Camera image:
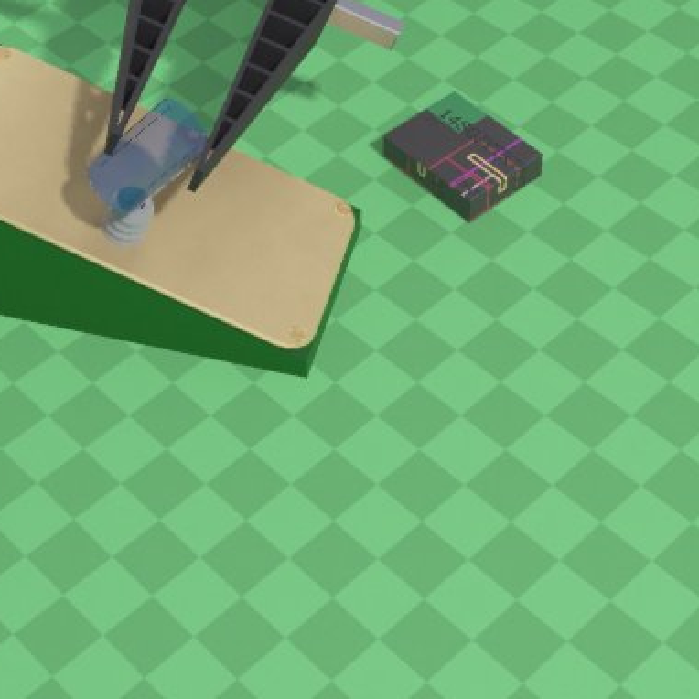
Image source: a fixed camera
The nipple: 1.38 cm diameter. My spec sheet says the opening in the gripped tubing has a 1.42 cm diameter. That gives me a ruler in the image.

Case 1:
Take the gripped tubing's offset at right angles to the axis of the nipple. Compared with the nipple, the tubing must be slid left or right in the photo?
Right
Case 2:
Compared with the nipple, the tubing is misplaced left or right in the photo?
Left
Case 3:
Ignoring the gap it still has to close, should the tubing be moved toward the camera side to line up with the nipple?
No
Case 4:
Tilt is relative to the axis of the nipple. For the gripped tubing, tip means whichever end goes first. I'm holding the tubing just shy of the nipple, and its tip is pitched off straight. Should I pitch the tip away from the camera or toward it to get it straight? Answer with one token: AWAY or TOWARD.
AWAY
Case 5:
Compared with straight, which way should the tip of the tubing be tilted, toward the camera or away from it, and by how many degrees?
Away from the camera, 21°
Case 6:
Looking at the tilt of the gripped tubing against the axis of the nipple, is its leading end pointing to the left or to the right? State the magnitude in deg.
left, 25 degrees
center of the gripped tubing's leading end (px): (110, 188)
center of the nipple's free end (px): (134, 200)
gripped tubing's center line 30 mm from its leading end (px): (181, 128)
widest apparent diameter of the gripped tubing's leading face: 65 px
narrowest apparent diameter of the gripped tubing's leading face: 29 px
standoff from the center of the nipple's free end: 6.0 mm
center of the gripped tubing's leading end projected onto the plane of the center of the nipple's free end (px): (106, 200)
